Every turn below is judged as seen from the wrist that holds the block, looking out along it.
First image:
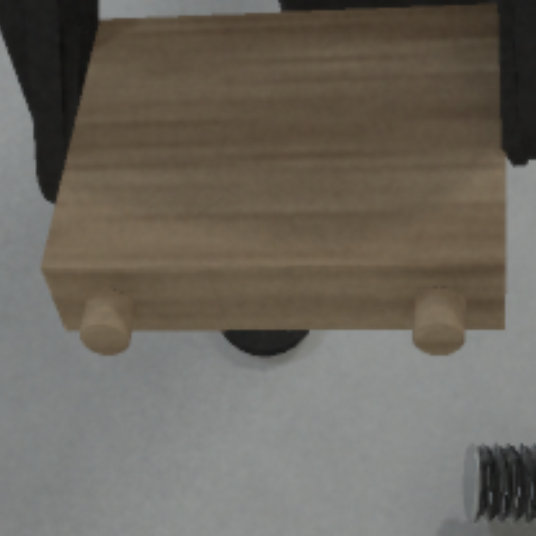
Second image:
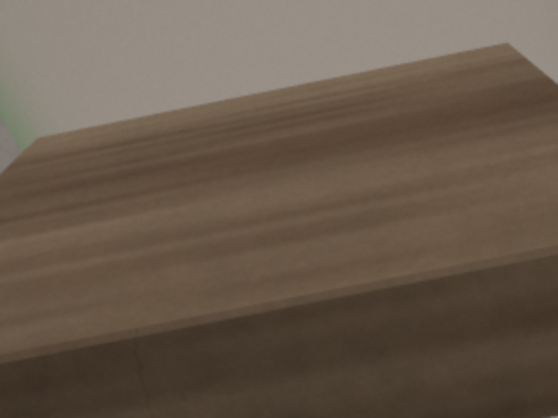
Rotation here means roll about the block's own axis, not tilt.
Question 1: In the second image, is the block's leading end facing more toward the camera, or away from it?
Away

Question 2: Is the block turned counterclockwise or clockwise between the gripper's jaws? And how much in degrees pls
9 degrees counterclockwise

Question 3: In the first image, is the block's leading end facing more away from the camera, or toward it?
Toward
